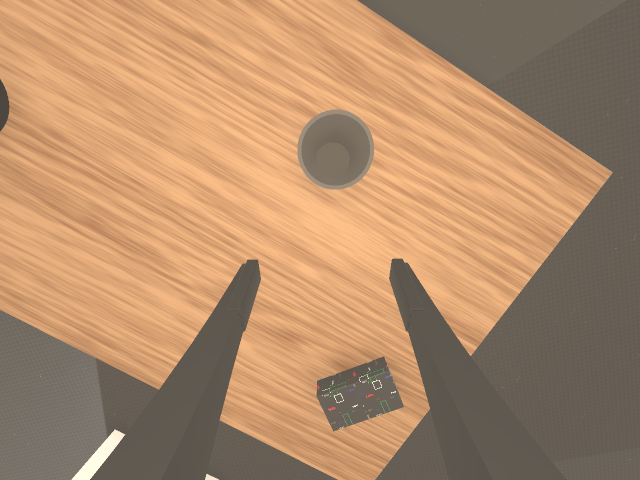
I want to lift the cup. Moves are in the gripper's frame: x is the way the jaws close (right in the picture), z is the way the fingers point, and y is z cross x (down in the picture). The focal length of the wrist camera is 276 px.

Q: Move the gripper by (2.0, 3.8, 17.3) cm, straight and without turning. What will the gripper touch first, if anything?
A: Nothing
